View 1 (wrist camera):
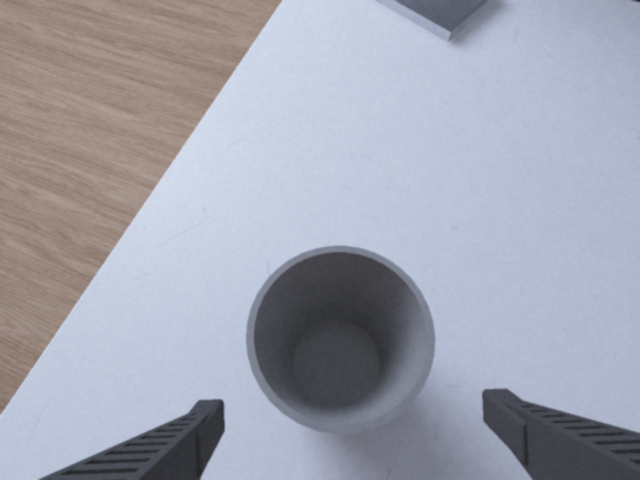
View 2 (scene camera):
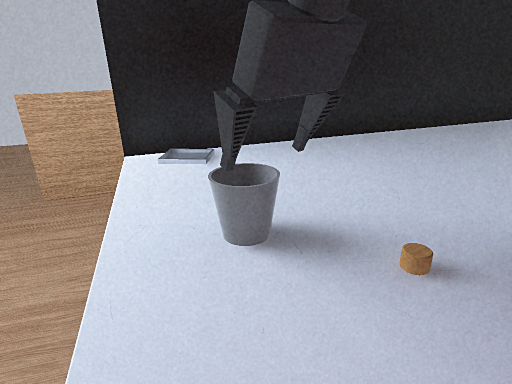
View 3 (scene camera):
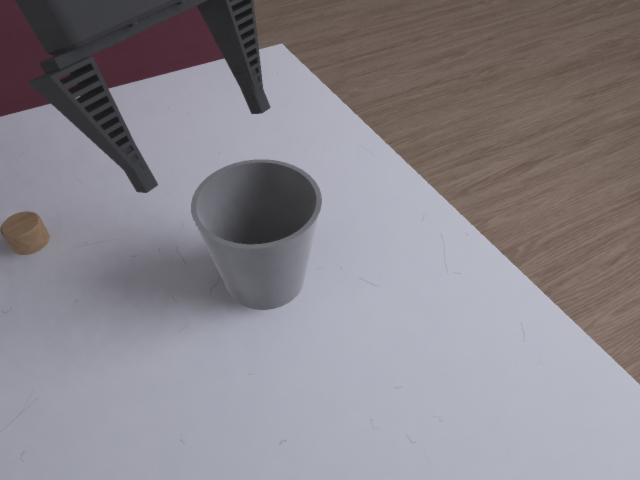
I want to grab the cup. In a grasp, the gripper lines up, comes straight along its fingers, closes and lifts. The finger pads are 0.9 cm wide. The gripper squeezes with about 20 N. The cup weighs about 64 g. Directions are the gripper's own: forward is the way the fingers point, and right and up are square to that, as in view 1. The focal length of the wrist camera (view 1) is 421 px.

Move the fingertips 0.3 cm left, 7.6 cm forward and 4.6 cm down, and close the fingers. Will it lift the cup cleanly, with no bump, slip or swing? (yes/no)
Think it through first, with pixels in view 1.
Open fingertips: [254, 446] and [424, 439]
Their height above the table: 1.9 cm
Way in: clear.
Between the pads: nothing. They close 0.8 cm to the side of it.
Answer: no
